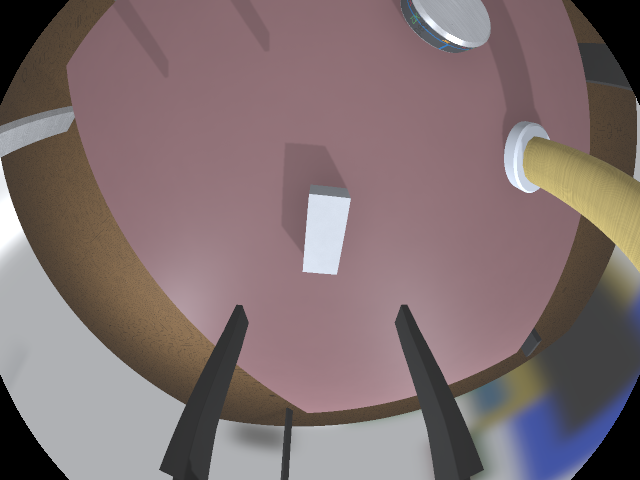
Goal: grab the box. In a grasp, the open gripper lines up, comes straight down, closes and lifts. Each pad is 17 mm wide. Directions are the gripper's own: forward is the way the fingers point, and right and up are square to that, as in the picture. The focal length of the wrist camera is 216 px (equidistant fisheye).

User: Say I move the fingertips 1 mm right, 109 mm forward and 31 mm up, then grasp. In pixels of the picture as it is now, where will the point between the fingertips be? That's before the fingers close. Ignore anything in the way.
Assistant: (322, 200)

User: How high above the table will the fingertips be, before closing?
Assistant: 11 mm

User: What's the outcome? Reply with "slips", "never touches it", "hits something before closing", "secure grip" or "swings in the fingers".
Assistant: secure grip

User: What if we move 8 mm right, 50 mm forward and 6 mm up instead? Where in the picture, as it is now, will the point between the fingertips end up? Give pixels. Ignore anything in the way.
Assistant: (332, 259)

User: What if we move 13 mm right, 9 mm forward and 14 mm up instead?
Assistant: (343, 289)
